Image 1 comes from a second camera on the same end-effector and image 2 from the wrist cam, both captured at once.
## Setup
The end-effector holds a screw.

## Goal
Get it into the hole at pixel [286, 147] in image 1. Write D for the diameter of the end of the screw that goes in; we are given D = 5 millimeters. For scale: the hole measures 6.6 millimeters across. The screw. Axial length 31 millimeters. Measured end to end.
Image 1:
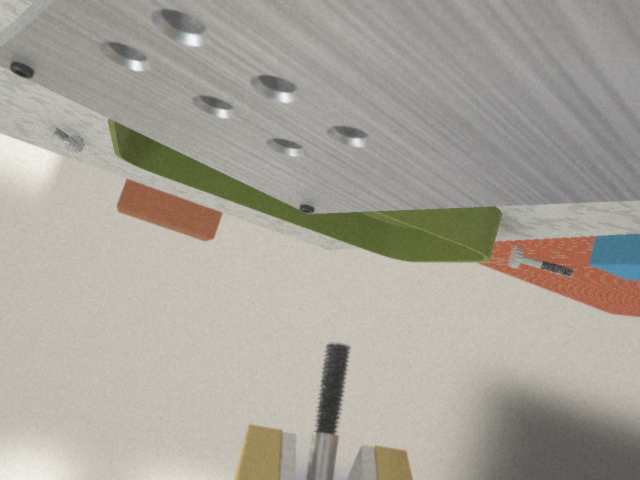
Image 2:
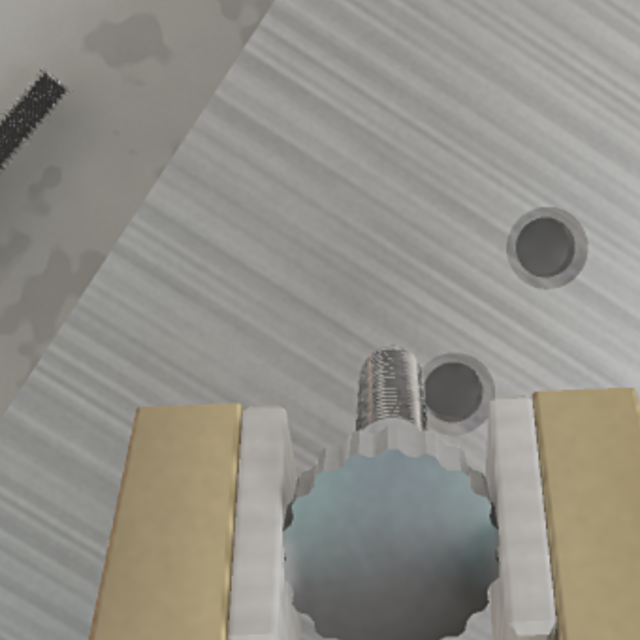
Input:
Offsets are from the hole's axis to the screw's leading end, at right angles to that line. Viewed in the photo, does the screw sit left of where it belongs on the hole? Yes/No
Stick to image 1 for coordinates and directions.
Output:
No
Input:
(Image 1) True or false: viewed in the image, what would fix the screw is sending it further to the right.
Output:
False
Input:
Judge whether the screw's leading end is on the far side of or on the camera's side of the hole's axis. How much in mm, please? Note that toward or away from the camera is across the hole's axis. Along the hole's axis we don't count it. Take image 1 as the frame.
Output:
4.8 mm to the camera's side
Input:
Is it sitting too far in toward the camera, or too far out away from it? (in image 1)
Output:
Too far in toward the camera
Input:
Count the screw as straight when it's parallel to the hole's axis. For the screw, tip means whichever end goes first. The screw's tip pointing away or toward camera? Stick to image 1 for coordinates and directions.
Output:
away
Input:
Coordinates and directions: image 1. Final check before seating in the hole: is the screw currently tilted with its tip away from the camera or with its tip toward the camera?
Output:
It is tilted with its tip 8° away from the camera.
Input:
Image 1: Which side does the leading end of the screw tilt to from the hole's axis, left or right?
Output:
left
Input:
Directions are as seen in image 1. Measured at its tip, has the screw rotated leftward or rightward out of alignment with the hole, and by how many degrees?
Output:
Leftward, 4°
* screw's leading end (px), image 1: (338, 344)
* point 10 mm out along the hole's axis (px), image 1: (275, 191)
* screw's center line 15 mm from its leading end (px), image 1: (326, 425)
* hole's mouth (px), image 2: (547, 248)
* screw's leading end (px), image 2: (391, 375)
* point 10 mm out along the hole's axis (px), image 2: (564, 254)
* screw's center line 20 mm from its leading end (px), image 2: (391, 473)
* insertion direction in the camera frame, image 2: [-0.10, -0.02, 1.00]
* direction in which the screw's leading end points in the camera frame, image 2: [-0.05, -0.16, 0.99]
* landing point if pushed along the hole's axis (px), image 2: (373, 318)
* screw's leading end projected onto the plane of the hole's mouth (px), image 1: (379, 162)
